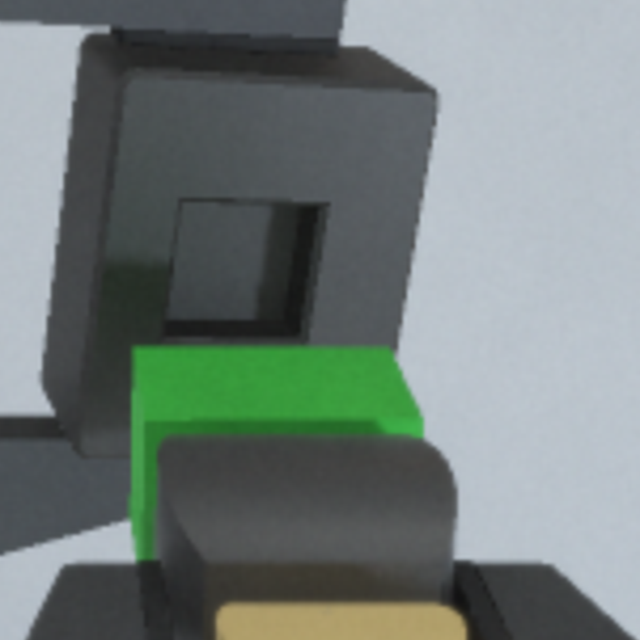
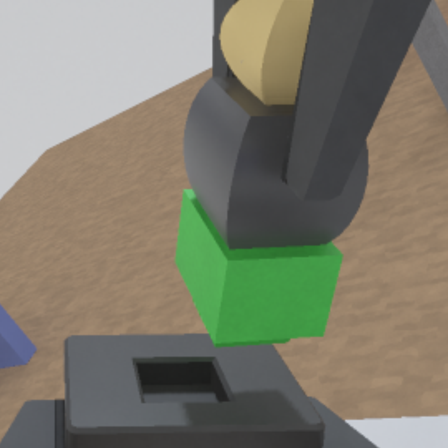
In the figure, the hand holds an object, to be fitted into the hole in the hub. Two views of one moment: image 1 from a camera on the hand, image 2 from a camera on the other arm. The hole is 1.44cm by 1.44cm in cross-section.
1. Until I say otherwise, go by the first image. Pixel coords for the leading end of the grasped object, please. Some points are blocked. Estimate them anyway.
(250, 406)

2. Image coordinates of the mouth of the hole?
(244, 274)

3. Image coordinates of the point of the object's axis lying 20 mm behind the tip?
(280, 512)

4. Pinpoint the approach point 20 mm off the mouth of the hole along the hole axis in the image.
(316, 355)

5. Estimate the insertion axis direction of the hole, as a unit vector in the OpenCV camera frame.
[-0.22, -0.26, 0.94]

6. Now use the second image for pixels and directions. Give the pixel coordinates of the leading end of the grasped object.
(238, 322)

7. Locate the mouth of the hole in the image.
(180, 378)

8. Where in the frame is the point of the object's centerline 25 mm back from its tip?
(261, 190)

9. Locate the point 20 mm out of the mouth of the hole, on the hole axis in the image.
(186, 273)

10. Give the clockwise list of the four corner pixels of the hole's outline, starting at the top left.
(135, 359), (212, 358), (231, 399), (145, 400)

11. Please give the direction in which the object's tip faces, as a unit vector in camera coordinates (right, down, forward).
[-0.02, 0.87, 0.49]

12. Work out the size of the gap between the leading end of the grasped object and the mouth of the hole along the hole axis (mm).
11.6 mm

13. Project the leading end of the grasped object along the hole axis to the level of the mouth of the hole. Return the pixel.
(234, 383)

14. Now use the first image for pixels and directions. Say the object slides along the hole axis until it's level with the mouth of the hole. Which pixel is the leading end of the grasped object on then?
(213, 357)

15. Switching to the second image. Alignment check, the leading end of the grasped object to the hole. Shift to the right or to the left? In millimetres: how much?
Left, 9.2 mm

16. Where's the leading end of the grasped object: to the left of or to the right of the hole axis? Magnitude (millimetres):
Right, 9.2 mm

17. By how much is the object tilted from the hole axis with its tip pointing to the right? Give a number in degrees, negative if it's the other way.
-4

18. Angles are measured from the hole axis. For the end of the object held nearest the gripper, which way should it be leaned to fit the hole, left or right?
left

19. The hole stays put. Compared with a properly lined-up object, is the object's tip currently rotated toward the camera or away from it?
The tip is rotated 11° away from the camera.

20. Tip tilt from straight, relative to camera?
11° away from the camera.

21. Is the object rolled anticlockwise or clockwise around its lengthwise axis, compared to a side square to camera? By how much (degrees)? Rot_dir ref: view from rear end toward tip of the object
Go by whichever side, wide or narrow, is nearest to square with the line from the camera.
Anticlockwise, 25°

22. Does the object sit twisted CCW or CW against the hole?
It sits twisted 6° CCW.

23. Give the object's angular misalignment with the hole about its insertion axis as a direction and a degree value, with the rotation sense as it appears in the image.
anticlockwise 6 deg
